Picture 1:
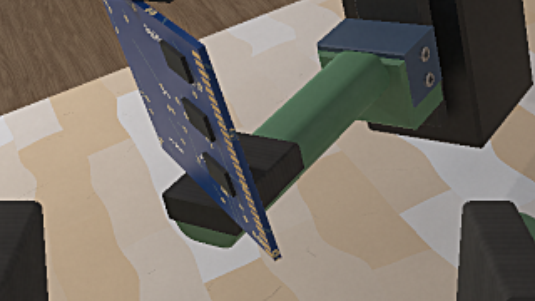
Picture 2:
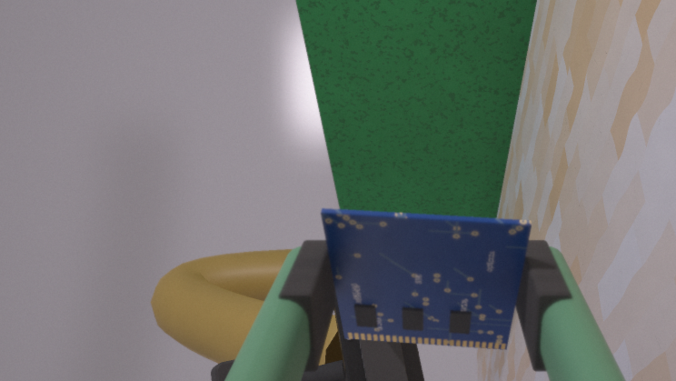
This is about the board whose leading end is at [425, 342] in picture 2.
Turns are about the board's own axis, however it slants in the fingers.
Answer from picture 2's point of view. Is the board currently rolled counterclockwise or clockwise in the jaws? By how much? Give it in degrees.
Clockwise, 4 degrees

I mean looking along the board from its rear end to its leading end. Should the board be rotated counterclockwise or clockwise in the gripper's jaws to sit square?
Counterclockwise

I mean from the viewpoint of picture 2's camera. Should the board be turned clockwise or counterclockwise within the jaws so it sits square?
Counterclockwise
